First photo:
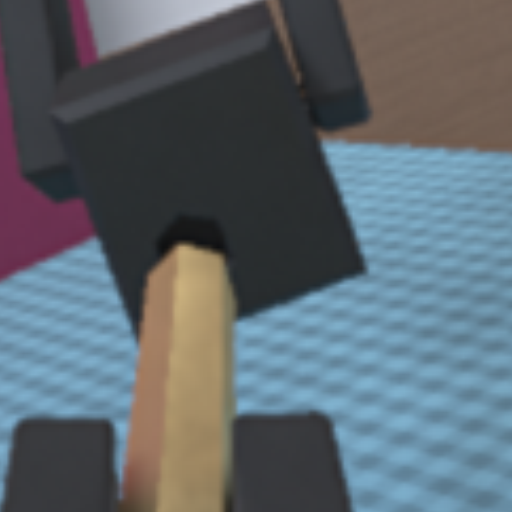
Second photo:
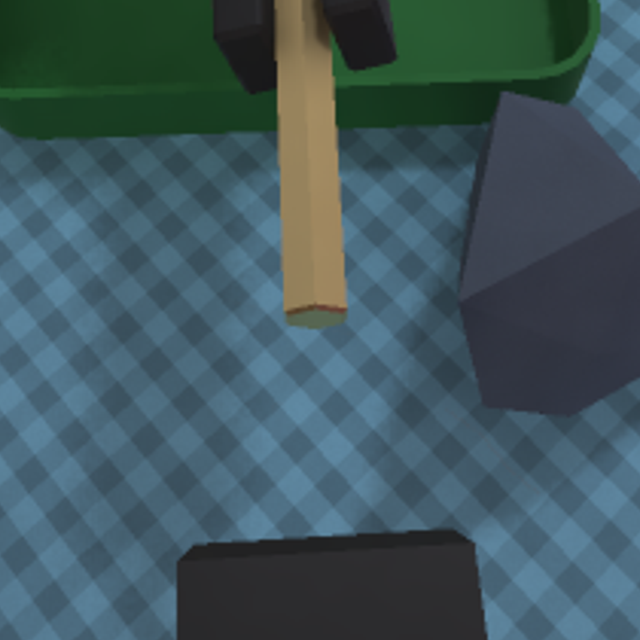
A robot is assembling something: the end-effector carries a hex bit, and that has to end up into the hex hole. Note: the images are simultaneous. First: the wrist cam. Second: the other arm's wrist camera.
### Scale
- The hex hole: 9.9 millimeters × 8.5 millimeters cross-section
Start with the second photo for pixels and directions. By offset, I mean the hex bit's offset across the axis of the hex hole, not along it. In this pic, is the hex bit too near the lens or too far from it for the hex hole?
Too near

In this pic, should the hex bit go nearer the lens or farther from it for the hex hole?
Farther

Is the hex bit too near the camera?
Yes

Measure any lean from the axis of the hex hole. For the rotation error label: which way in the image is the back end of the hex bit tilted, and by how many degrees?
Right, 2°

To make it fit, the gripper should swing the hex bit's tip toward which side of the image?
Right

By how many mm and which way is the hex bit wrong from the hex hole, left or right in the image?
1.5 mm left

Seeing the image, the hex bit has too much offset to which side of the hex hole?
The left

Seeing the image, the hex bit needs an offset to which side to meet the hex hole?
The right
